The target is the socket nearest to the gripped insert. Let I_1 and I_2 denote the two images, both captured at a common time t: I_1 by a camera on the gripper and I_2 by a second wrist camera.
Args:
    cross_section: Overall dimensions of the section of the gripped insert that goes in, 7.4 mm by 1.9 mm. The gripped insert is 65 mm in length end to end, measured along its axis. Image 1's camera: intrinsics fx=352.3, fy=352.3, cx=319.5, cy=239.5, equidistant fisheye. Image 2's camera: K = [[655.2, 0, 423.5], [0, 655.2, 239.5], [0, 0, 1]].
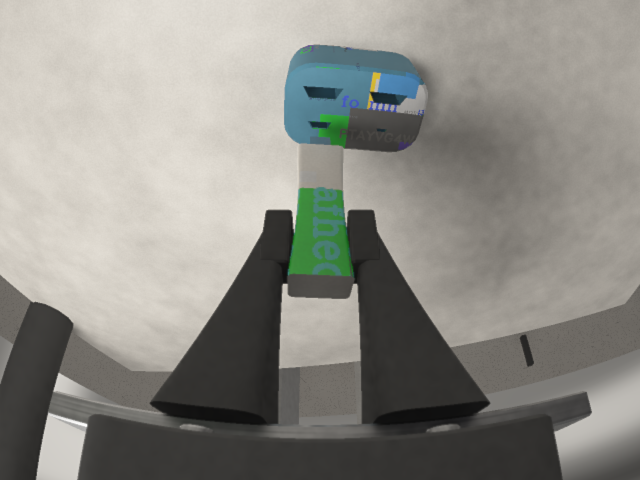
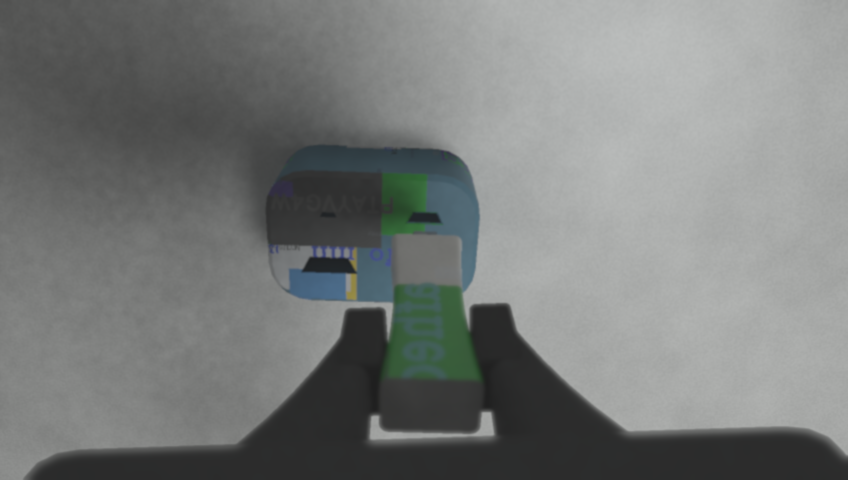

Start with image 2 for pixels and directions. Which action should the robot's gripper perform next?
It's lined up and straight, so push it straight in.
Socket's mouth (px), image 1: x=319, y=125
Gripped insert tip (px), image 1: x=319, y=138
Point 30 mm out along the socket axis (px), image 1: x=319, y=171
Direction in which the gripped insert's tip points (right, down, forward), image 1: [0.00, -0.75, 0.66]
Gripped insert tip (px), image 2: x=425, y=234
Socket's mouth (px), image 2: x=424, y=218
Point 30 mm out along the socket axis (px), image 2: x=426, y=271
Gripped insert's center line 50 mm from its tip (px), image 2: x=429, y=351
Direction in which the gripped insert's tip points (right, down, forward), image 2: [-0.01, -0.41, 0.91]
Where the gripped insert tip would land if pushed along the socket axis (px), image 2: x=424, y=218
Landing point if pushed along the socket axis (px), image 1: x=319, y=125
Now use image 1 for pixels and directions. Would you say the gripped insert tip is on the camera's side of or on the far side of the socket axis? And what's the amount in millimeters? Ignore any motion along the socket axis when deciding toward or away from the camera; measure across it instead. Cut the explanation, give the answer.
Camera's side, 0.1 mm
